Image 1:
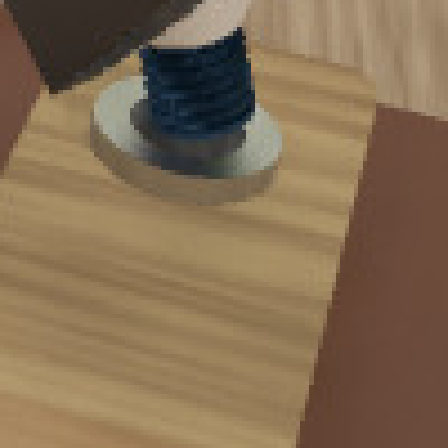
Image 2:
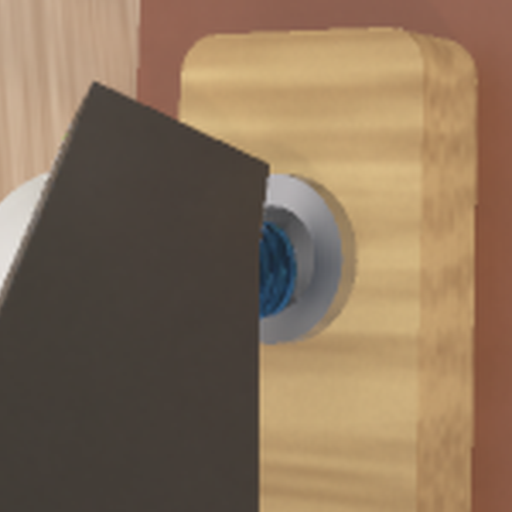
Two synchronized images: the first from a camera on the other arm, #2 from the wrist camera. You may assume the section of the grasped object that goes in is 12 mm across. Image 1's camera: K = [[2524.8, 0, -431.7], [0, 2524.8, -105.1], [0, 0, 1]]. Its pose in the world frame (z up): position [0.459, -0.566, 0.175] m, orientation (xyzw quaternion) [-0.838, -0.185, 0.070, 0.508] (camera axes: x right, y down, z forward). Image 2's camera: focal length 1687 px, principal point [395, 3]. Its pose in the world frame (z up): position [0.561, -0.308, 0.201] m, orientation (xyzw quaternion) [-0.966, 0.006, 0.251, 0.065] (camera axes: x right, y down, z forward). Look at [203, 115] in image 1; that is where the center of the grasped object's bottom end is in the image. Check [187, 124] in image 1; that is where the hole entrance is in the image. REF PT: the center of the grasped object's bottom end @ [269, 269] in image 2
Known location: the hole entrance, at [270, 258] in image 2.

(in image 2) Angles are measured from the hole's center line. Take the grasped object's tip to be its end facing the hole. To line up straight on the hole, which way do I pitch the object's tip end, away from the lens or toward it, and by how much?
Away from the lens, 19°
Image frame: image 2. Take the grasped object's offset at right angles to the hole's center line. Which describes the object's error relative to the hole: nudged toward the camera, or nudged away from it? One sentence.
It's nudged toward the camera.
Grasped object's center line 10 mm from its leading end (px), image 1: [190, 37]
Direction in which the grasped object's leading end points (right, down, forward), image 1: [0.24, 0.90, 0.37]
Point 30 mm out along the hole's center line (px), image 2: [119, 260]
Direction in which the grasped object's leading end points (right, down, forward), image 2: [0.74, 0.08, 0.67]
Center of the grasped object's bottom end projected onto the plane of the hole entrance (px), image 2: [280, 268]
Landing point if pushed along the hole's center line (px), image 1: [199, 134]
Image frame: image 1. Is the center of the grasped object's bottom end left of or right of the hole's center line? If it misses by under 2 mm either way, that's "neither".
neither
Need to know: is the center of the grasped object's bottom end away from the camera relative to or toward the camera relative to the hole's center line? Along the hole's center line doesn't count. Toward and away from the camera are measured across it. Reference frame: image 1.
Toward
